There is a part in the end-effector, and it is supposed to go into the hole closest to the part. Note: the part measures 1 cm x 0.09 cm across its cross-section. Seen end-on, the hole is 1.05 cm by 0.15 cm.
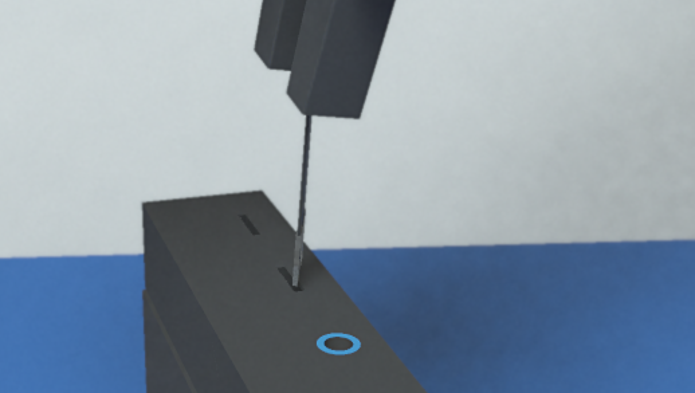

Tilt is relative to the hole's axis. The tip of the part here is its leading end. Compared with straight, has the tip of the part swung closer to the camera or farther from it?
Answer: farther
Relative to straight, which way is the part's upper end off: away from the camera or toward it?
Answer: Its upper end is off toward the camera.
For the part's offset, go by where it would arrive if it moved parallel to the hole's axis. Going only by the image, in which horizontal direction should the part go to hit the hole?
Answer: Leftward
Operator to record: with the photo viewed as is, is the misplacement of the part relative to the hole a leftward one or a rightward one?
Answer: Rightward
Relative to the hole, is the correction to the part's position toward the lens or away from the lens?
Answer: Away from the lens
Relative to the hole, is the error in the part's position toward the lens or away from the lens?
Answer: Toward the lens
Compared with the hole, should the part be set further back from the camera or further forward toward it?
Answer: Further back
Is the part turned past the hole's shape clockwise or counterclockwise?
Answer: clockwise
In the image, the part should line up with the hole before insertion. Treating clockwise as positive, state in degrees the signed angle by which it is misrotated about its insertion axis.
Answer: +23°
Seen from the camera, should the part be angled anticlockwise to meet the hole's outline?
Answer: Yes
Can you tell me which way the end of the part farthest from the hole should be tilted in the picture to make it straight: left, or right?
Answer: Left
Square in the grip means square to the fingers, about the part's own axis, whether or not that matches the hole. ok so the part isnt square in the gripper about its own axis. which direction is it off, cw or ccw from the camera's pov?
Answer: cw
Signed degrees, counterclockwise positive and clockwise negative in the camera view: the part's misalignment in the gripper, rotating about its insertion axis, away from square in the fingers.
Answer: -23°
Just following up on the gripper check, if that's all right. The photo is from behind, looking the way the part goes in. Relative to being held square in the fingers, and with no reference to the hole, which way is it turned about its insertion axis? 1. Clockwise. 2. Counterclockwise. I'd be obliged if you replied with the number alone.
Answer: 1
